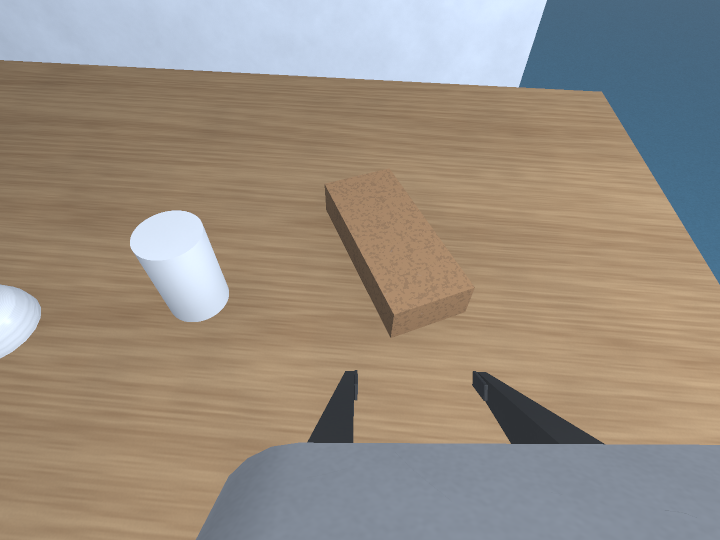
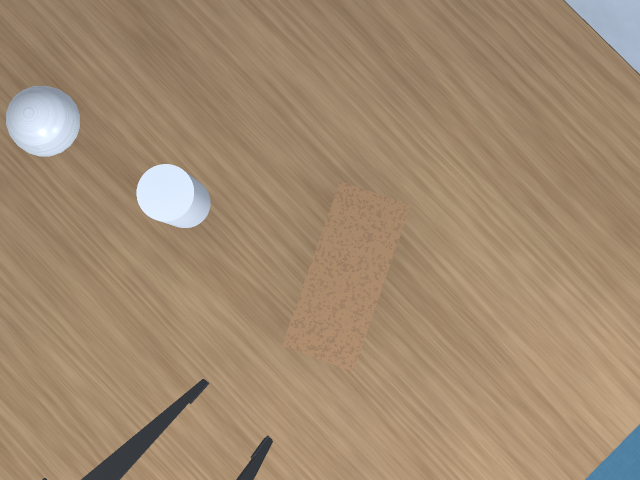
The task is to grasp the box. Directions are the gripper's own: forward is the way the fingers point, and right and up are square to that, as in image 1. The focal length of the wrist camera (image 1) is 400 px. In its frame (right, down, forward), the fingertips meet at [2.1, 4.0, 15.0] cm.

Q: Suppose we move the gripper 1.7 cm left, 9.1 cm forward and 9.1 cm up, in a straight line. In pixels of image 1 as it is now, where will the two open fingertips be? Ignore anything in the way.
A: [328, 165] and [402, 166]

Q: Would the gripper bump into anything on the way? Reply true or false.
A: false

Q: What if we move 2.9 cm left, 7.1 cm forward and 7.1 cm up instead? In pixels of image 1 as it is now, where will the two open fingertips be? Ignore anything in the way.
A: [304, 199] and [385, 200]

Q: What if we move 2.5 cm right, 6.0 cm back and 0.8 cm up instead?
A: [472, 441] and [664, 442]

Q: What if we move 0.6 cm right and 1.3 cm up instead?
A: [373, 344] and [488, 345]

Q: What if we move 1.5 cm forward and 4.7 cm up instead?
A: [358, 250] and [466, 251]
